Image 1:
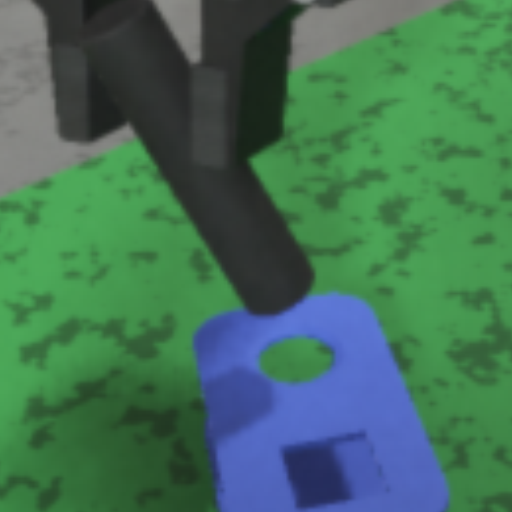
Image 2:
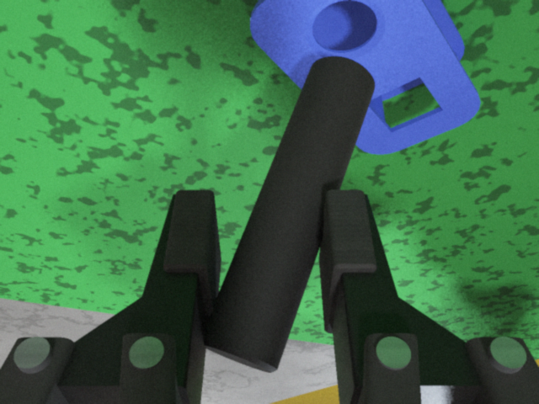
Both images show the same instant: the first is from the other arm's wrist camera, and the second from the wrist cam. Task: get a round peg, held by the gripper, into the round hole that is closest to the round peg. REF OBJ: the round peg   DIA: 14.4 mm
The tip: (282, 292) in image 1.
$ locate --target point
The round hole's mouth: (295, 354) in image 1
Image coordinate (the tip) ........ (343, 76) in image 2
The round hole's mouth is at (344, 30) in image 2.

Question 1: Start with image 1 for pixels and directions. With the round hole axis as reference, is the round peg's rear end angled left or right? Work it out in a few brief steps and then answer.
Tip at (282, 292)
50 mm back along its center line: (147, 73)
If it were straight, that would be at (260, 44)
The difference has a component of 115.4 px left
At about 5.97 px/mm, that's 115.4 / 5.97 = 19.3 mm
Its rear end leans asin(19.3 / 50) = 23° that way, so its tip points right
Answer: Left
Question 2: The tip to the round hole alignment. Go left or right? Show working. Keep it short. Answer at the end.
Tip at (282, 292), round hole at (295, 354)
Gap along the axis ≈ 14.1 mm
Pushed straight in, it lands at (287, 355)
Its miss has a component of 8.0 px left
Scale that way ≈ 5.34 px/mm
Offset = 8.0 / 5.34 = 1.5 mm
Answer: Right
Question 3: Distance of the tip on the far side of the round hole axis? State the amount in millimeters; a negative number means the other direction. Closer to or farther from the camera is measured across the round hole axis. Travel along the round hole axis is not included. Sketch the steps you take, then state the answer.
Image 1: tip at (282, 292), round hole at (295, 354)
Image 2: tip at (343, 76), round hole at (344, 30)
Let g be the gap along the axis, d the offset away from image 1's camera, and s the offset to the right in image 1
s ≈ -1.5 mm
In image 1 it looks 11.2 mm out along the axis: 0.79 g + 0.61 d = 11.2
In image 2 it looks 9.3 mm out along the axis: 0.64 g - 0.73 d - 0.23 s = 9.3
Solving: g = 14.1 mm, d = 0.1 mm
Answer: 0.1
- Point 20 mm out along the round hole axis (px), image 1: (288, 265)
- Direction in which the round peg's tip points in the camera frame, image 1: [0.45, 0.81, 0.38]
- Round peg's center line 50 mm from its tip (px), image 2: (260, 294)
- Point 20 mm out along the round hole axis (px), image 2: (352, 94)
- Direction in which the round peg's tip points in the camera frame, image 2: [0.35, -0.87, 0.35]
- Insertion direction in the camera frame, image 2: [0.00, -0.84, 0.54]
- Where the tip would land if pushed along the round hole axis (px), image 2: (338, 32)
